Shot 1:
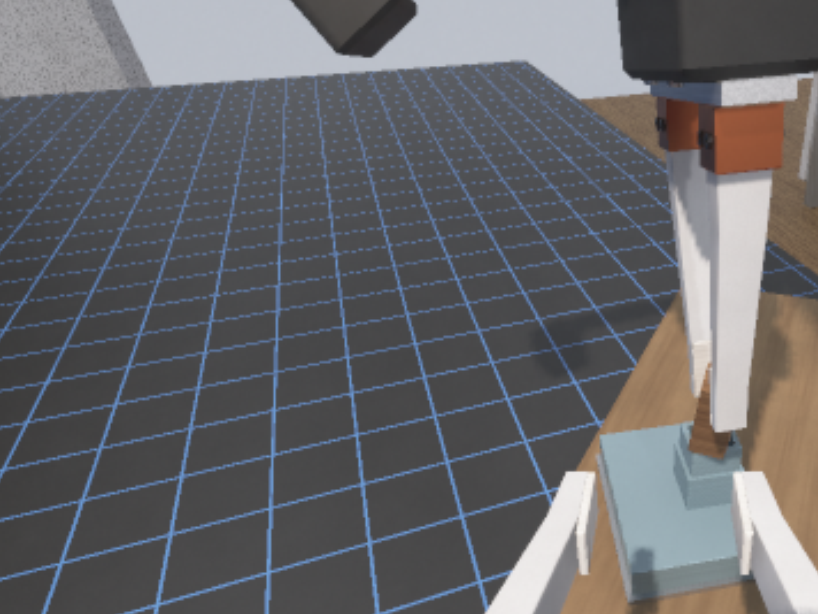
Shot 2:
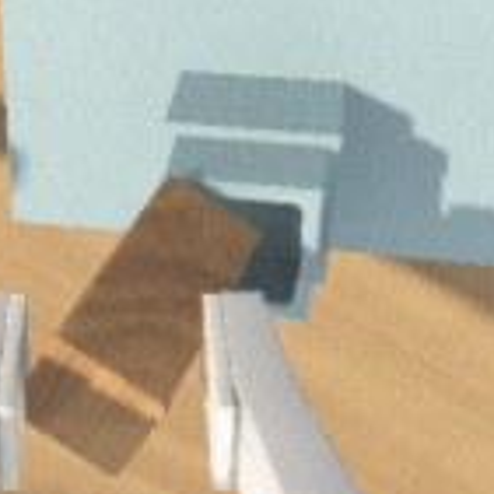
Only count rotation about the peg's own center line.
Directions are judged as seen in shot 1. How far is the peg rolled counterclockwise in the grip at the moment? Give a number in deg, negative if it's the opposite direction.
-25
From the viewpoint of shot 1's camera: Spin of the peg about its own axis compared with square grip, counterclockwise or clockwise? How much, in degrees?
Clockwise, 25 deg
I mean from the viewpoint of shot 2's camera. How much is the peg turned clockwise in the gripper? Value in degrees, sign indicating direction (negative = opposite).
25
